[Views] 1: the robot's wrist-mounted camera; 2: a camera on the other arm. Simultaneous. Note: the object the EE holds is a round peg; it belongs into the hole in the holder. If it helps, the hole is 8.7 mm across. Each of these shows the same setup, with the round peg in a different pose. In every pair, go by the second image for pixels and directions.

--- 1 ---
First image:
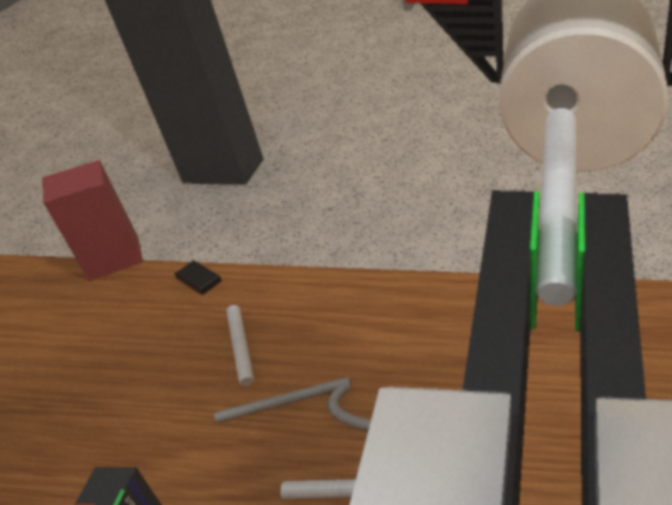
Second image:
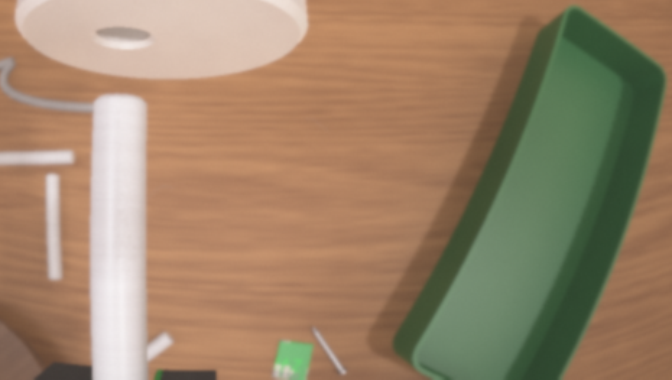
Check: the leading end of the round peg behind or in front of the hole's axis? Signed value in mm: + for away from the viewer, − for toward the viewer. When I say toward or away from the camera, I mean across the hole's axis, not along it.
0.0
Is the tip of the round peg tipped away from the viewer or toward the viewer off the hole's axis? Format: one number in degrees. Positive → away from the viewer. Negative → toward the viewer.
0
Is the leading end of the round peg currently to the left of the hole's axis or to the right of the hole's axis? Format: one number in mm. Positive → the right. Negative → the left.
0.0
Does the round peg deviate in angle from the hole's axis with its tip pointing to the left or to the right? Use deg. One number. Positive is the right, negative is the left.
0
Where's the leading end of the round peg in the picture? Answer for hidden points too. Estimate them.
(120, 99)

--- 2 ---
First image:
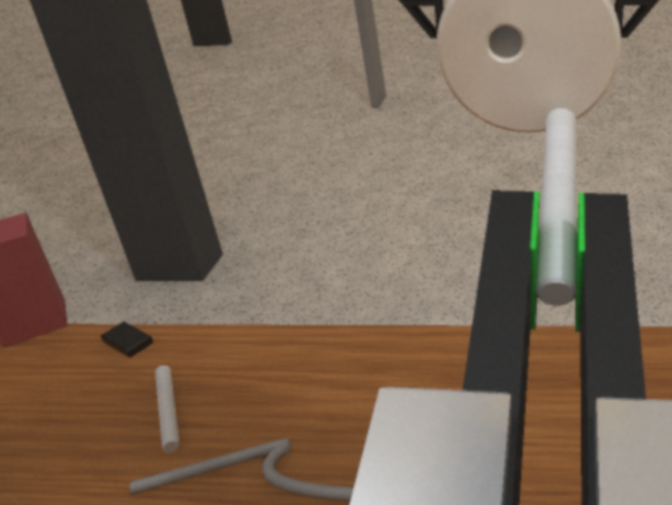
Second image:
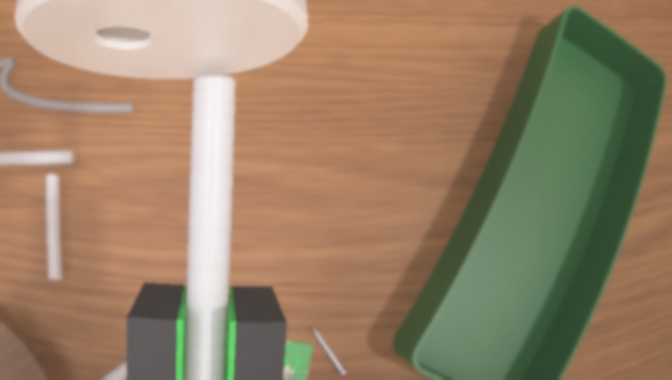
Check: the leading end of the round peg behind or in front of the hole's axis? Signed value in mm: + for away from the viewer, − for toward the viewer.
19.6
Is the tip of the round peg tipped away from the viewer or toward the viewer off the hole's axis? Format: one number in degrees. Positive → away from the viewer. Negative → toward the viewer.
-9
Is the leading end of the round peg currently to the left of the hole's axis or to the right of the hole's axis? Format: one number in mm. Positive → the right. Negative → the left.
16.0
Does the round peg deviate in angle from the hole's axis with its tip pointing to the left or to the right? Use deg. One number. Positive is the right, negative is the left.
2
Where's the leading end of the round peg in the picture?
(214, 77)
